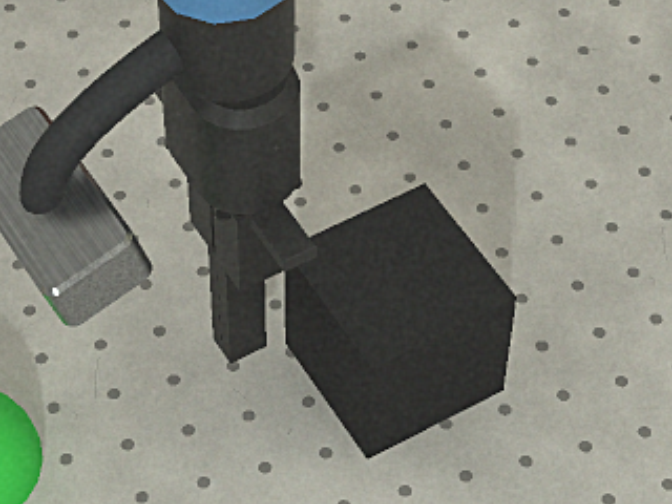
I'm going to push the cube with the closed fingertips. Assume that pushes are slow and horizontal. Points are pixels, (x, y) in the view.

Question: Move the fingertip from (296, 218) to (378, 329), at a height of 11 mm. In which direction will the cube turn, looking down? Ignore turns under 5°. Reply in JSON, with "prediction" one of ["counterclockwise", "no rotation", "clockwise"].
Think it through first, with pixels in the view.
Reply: In the view, it goes mostly down.
The center of mass is at (396, 321). Projected to the push's height, it's at (394, 349).
The push's line passes through the center of mass.
Pushing down, through the center of mass, slides it with almost no turn.
Answer: {"prediction": "no rotation"}
